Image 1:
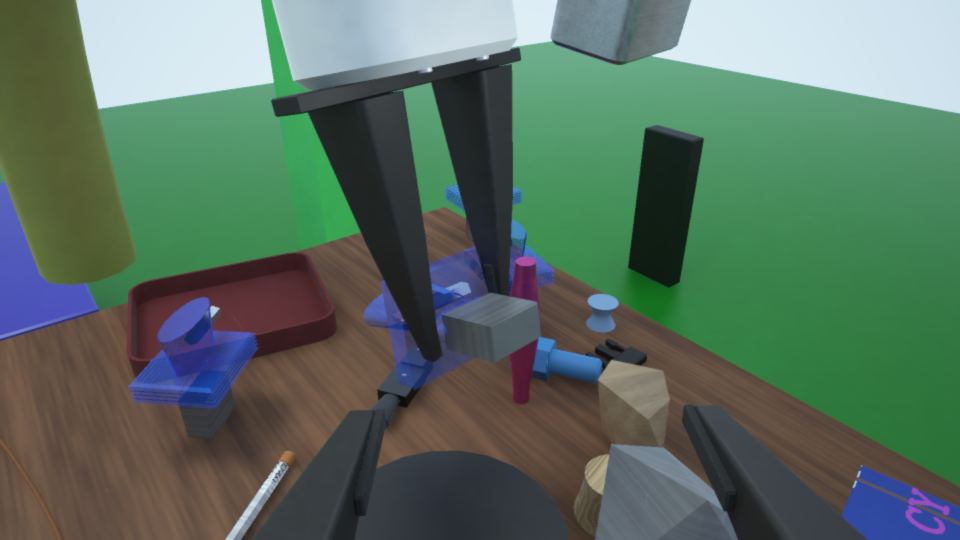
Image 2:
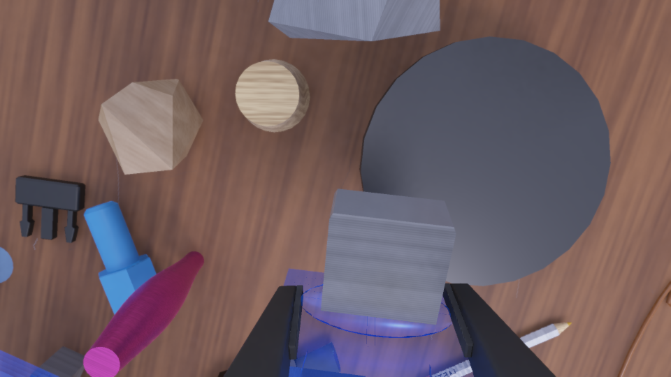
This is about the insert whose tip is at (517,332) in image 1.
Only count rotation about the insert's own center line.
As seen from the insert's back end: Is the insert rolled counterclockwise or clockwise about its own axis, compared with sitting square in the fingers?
Counterclockwise
